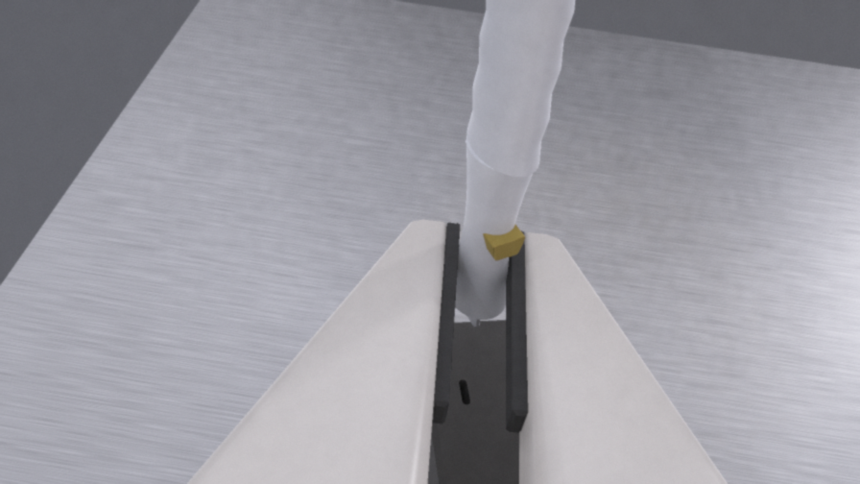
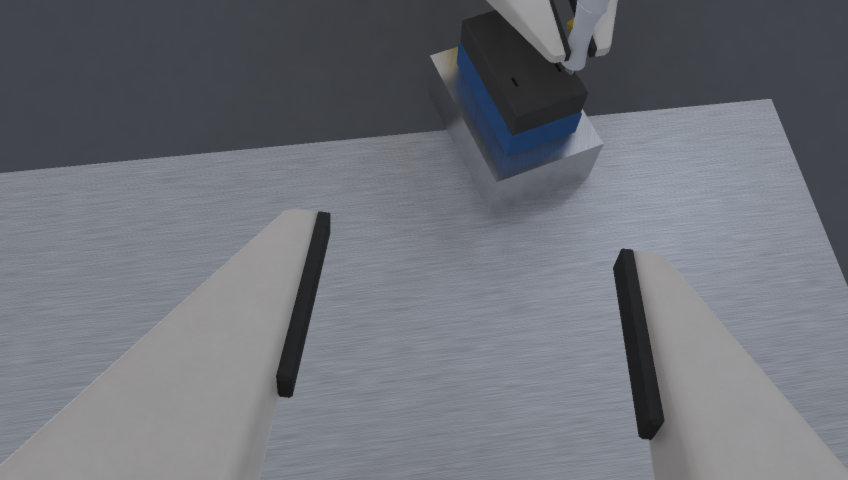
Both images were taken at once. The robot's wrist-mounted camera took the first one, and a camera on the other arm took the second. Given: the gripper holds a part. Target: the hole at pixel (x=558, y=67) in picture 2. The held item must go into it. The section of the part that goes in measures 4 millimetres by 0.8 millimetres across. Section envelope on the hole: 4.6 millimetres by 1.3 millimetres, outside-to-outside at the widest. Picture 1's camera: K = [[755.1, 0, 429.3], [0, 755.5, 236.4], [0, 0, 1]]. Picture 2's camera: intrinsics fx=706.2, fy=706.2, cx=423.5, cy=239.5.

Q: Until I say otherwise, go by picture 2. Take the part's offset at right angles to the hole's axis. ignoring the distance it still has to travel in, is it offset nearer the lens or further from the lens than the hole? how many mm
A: nearer the lens, 7.2 mm

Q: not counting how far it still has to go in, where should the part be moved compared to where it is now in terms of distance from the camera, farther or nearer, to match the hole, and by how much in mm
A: farther, 7.2 mm

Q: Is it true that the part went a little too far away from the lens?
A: No

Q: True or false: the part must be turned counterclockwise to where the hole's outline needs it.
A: False

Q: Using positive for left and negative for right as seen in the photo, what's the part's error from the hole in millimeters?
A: -4.2 mm

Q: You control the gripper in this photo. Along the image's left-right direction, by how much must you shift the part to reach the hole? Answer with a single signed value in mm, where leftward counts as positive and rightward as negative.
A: +4.2 mm

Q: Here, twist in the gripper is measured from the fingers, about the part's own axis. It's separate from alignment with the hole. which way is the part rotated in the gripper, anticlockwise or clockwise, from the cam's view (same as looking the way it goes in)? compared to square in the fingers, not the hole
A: anticlockwise
